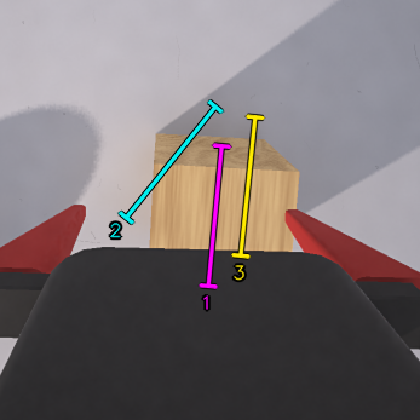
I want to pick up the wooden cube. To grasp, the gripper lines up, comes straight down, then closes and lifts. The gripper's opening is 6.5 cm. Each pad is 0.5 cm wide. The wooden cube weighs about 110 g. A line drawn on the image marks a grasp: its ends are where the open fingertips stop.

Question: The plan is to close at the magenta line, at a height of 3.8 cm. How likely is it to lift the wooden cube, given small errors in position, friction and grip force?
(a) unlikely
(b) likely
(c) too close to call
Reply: b
